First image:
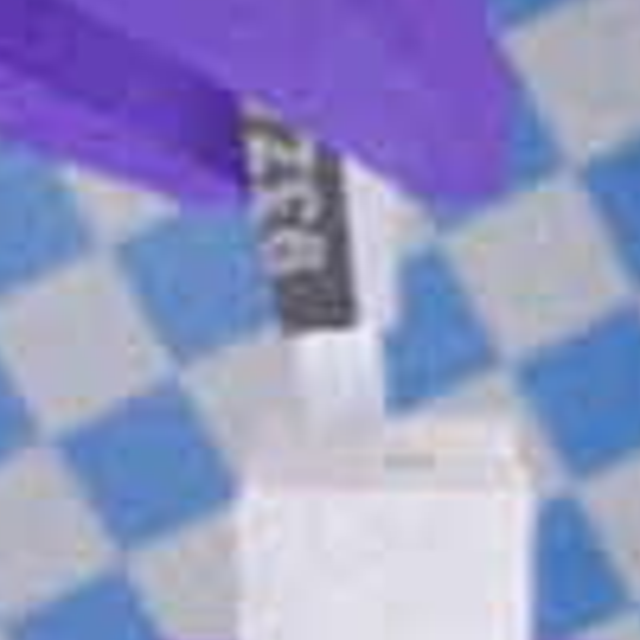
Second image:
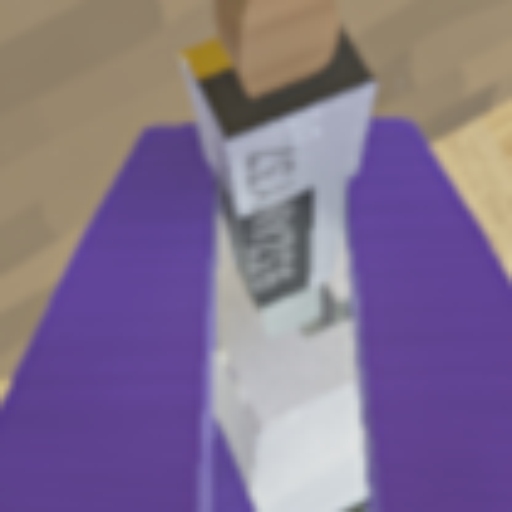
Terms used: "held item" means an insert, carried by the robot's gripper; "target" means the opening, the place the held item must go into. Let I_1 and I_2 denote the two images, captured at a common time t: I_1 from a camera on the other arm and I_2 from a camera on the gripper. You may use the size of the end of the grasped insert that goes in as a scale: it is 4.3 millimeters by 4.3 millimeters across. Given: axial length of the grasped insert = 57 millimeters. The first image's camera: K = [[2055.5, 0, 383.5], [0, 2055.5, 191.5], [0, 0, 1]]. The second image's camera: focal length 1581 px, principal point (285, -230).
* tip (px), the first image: (350, 429)
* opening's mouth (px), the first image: (408, 460)
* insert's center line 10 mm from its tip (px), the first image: (333, 253)
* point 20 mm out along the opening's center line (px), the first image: (408, 105)
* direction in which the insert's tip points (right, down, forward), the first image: [0.09, 0.99, 0.12]
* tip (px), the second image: (283, 305)
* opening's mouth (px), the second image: (318, 301)
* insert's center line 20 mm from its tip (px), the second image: (280, 174)
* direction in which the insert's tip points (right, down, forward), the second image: [0.01, 0.70, 0.71]
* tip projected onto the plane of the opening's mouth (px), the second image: (282, 316)
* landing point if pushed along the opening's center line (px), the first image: (350, 460)
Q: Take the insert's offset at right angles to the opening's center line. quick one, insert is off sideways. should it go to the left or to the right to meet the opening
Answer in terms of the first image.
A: to the right
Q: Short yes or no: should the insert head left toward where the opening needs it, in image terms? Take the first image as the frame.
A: No
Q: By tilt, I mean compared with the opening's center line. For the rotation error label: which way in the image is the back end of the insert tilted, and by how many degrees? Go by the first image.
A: Left, 5°
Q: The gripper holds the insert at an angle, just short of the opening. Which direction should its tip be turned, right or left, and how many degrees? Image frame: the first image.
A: Left, 5 degrees
